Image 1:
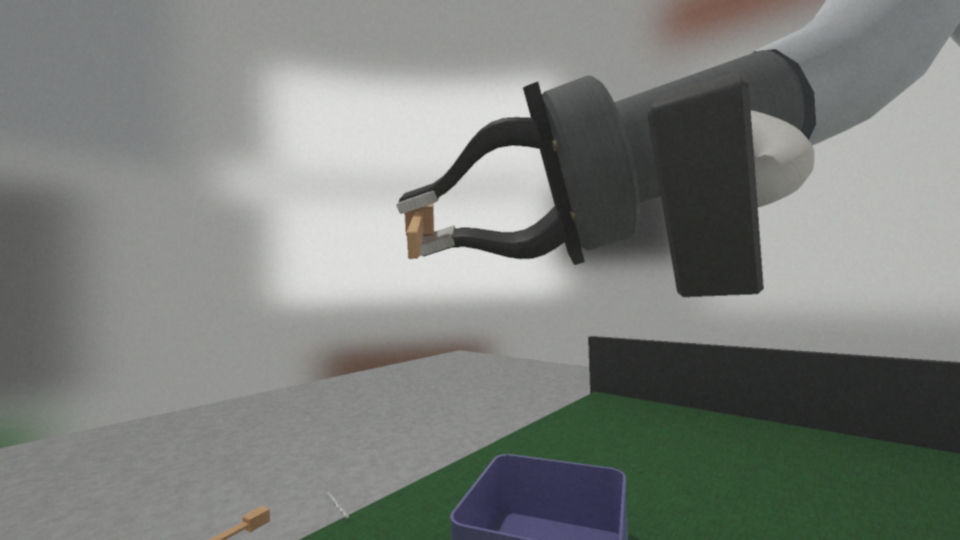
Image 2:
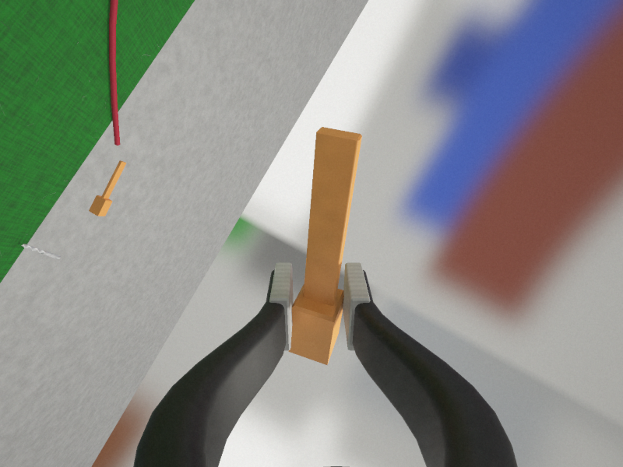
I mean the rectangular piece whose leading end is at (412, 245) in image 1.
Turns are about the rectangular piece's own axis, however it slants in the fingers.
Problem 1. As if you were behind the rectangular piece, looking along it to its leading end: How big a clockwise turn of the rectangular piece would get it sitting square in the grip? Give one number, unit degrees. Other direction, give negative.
19
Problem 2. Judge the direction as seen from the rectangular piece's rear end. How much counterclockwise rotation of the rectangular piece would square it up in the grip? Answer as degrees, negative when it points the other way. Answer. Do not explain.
-19
